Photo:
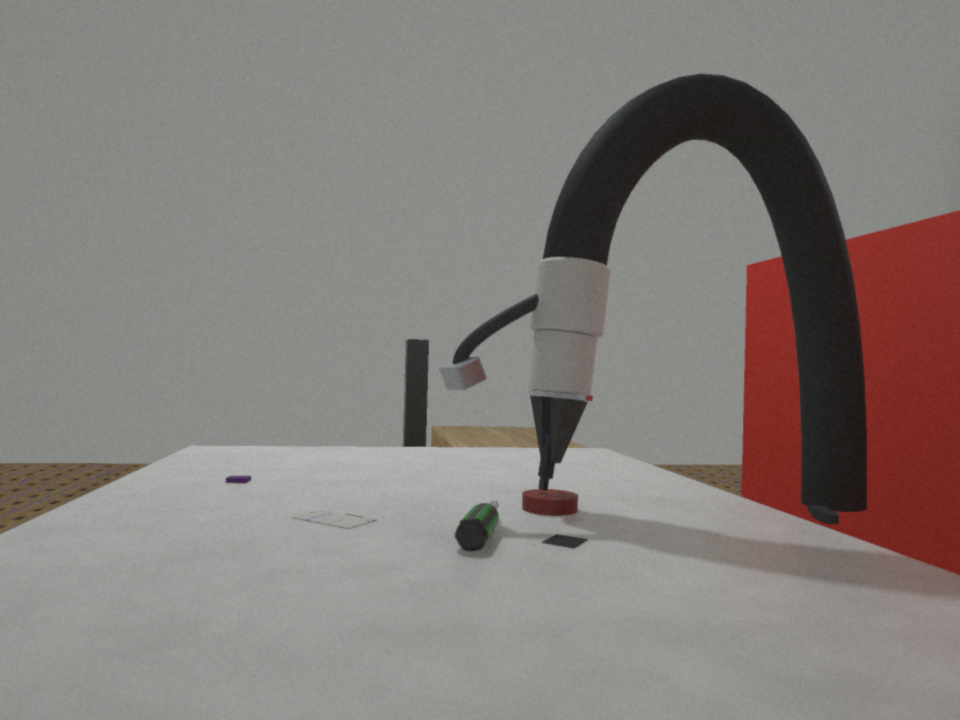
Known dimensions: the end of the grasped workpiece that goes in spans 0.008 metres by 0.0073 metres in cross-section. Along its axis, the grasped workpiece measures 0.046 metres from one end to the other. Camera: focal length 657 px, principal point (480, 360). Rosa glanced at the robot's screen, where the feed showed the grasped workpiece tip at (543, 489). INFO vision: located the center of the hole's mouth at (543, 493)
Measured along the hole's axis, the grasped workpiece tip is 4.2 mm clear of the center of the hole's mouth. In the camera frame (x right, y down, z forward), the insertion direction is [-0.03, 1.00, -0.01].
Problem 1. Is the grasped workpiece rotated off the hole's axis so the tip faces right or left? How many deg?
left, 7°
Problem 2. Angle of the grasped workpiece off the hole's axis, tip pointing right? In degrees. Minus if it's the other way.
-7
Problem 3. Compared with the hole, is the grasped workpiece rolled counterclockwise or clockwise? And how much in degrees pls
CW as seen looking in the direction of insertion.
Unclear from this view: probably between 59° clockwise and 3° clockwise. A closer look or another angle would help.
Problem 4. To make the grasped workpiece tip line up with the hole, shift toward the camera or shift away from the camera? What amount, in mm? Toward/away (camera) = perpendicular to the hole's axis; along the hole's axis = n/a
Hard to tell from this view: somewhere between 16.0 mm toward and 5.0 mm away. A closer look or another angle would help.
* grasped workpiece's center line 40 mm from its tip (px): (549, 449)
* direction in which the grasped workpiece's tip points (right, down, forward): [-0.15, 0.99, 0.04]
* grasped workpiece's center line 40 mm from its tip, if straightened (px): (544, 448)
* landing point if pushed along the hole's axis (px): (543, 493)
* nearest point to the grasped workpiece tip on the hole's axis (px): (543, 489)
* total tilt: 7°
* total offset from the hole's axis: 0.0 mm
